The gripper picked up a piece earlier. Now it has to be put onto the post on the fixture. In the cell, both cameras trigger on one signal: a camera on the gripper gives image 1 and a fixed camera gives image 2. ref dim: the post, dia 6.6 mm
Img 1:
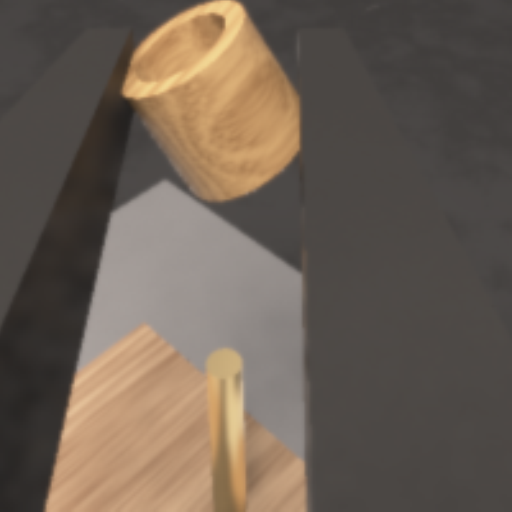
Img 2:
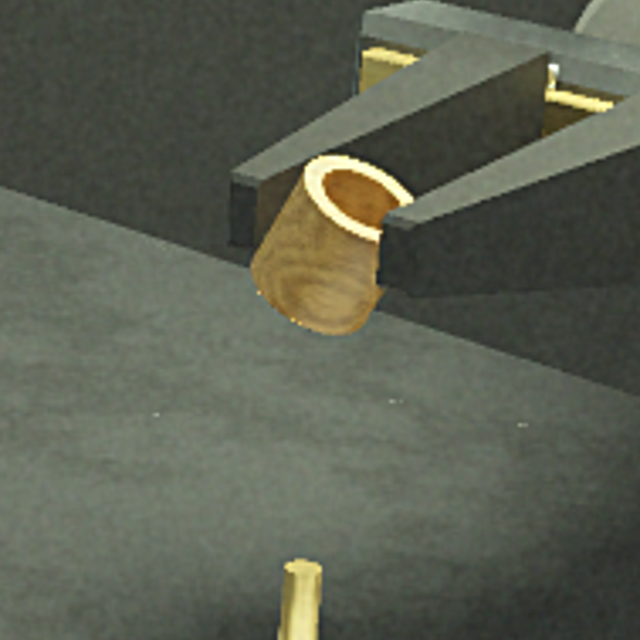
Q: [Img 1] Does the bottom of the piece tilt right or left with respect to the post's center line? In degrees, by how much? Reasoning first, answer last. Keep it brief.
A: Bottom at (249, 147)
20 mm back along its center line: (185, 54)
If it were straight, that would be at (246, 40)
The difference has a component of 61.2 px left
At about 6.5 px/mm, that's 61.2 / 6.5 = 9.4 mm
Its rear end leans asin(9.4 / 20) = 28° that way, so its bottom points right
Answer: Right, 28 deg

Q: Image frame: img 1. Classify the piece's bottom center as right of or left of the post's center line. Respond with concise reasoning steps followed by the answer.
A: Bottom at (249, 147), post at (224, 363)
Gap along the axis ≈ 49.9 mm
Pushed straight on, it lands at (254, 374)
Its miss has a component of 30.2 px right
Scale that way ≈ 5.46 px/mm
Offset = 30.2 / 5.46 = 5.5 mm
Answer: Right

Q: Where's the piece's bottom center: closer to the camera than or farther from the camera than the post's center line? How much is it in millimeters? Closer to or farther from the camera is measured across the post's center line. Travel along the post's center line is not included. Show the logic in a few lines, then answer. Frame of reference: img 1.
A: Img 1: bottom at (249, 147), post at (224, 363)
Img 2: bottom at (308, 291), post at (303, 567)
Let g be the gap along the axis, d the offset away from img 1's camera, and s the offset to the right in img 1
s ≈ 5.5 mm
In img 1 it looks 30.6 mm out along the axis: 0.66 g + 0.75 d - 0.02 s = 30.6
In img 2 it looks 48.3 mm out along the axis: 0.93 g - 0.31 d + 0.19 s = 48.3
Solving: g = 49.8 mm, d = -2.9 mm
Answer: Closer, 2.9 mm
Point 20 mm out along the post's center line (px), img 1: (220, 279)
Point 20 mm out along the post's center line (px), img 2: (312, 463)
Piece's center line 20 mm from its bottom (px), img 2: (359, 206)
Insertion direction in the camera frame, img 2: [-0.04, 0.92, 0.38]
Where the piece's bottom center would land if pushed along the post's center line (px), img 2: (286, 555)
